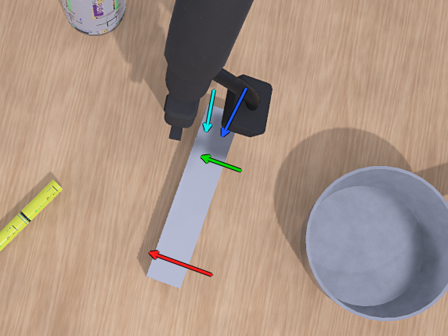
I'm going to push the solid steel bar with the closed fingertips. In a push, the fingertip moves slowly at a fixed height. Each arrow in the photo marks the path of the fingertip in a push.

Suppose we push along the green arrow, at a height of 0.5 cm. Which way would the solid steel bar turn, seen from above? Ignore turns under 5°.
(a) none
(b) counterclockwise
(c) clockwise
b
